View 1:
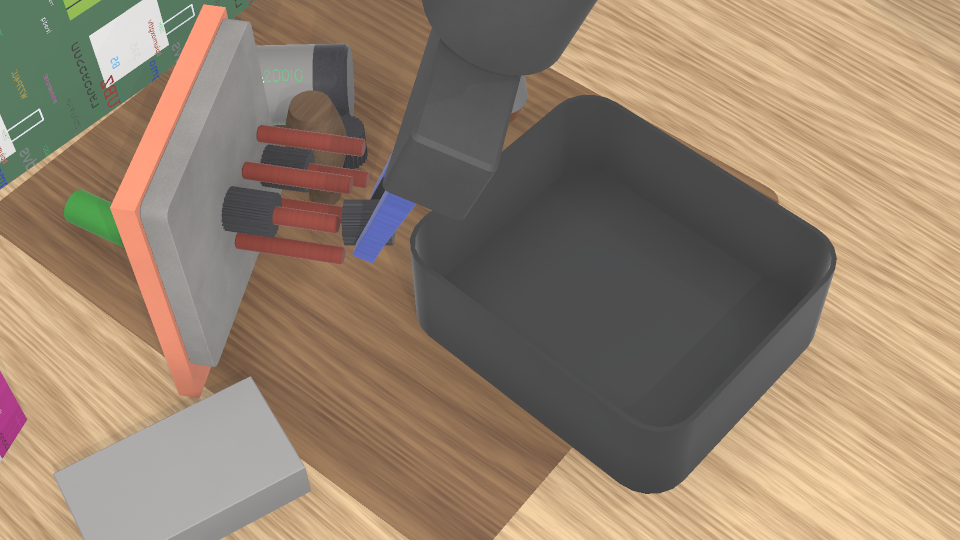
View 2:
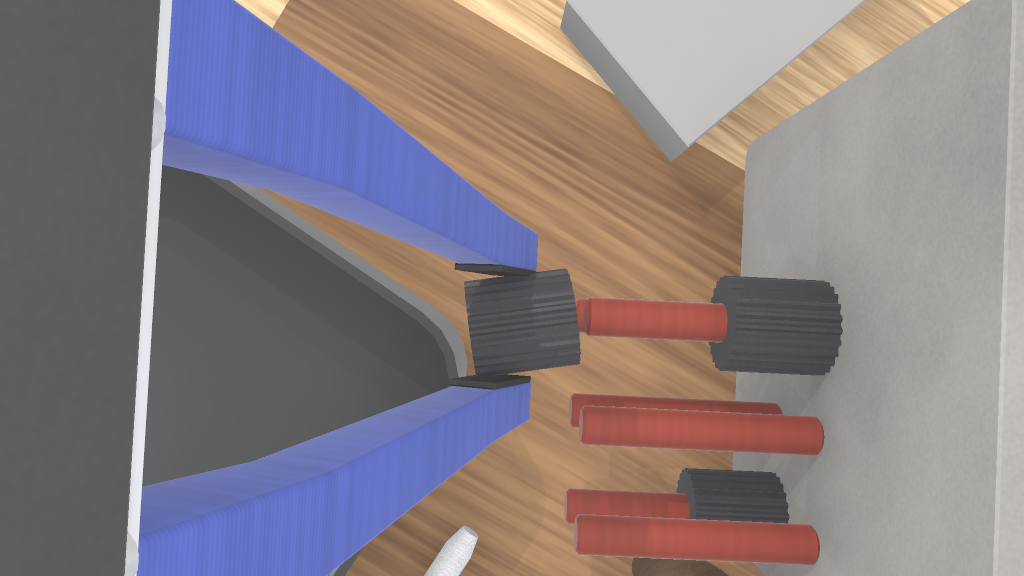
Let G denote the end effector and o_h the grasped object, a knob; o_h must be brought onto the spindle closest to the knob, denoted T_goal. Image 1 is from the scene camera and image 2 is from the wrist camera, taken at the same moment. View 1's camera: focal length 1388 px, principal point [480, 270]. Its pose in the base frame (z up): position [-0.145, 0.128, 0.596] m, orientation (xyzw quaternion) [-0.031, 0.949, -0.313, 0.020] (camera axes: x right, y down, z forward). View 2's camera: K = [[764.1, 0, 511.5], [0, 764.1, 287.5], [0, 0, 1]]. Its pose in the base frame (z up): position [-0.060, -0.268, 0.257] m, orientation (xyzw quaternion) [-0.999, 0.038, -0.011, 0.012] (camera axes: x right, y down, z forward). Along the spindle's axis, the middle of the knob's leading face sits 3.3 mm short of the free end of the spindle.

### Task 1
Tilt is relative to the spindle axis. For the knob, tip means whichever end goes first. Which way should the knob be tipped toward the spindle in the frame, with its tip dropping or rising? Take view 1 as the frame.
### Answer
rising

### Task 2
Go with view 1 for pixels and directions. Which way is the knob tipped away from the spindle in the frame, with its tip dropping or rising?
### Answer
dropping

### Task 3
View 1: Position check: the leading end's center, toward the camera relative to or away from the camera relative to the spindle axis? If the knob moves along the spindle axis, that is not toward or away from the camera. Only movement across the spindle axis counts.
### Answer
toward

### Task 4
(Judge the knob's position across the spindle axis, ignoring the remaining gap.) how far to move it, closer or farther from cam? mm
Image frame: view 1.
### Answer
farther, 2 mm

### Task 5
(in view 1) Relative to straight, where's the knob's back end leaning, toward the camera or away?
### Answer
It's leaning away from the camera.

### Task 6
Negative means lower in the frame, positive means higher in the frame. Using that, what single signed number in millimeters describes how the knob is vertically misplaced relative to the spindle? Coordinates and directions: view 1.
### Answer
+2 mm

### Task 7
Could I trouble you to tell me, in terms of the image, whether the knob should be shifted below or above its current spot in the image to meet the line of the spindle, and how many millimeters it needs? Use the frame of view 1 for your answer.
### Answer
Below, 2 mm
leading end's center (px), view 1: [344, 222]
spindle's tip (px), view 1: [338, 224]
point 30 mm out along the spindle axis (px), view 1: [400, 233]
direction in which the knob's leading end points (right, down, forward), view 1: [-1.00, 0.00, 0.03]
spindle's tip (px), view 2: [586, 316]
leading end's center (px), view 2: [572, 316]
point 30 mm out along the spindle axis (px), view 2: [453, 309]
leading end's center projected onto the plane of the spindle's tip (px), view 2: [587, 317]
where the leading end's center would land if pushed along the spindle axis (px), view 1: [337, 221]
